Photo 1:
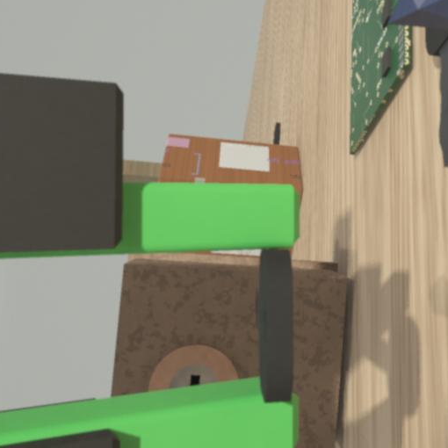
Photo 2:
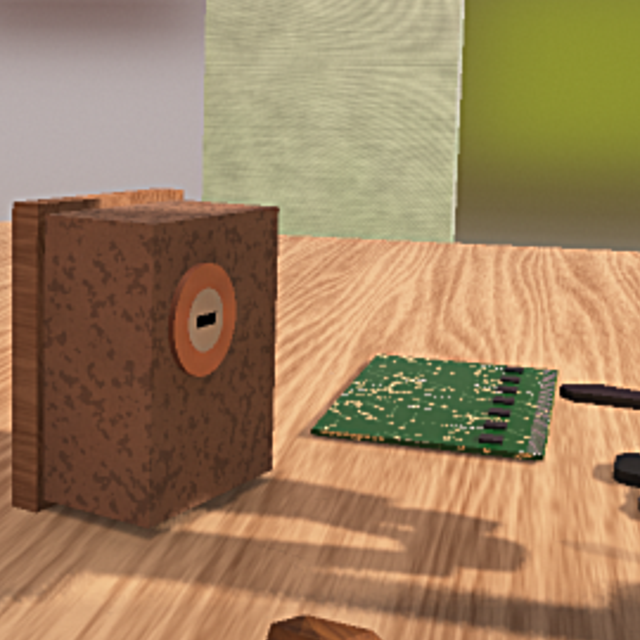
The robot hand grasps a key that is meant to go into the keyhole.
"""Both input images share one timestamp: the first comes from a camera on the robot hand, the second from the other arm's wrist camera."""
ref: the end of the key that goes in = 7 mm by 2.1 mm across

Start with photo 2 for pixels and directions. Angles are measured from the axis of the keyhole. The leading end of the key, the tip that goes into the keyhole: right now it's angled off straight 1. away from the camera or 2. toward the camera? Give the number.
2
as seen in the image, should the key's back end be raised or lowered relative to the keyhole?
it should be lowered.
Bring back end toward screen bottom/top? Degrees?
Toward screen bottom, 2°
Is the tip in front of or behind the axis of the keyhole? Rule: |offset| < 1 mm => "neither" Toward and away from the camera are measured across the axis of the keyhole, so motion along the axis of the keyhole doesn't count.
behind
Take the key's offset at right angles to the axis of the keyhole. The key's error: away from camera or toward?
Away from the camera.
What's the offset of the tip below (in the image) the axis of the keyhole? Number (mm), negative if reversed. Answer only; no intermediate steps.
+3.5
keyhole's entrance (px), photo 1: (194, 389)
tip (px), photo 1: (261, 303)
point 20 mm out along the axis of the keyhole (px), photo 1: (191, 410)
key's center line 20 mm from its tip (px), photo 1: (268, 313)
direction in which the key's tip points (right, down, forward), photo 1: [-0.21, 0.11, 0.97]
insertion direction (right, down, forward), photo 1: [-0.23, 0.05, 0.97]
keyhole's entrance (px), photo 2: (206, 320)
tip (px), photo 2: (560, 390)
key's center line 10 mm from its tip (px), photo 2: (616, 396)
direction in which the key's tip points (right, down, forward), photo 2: [-0.82, -0.05, 0.57]
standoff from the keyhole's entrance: 61.7 mm
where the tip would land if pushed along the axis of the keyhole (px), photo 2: (278, 347)
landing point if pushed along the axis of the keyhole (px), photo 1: (244, 275)
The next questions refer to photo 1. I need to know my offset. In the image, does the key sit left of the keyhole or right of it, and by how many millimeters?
Right of it, 12.8 mm
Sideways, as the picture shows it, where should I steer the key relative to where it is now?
Further left
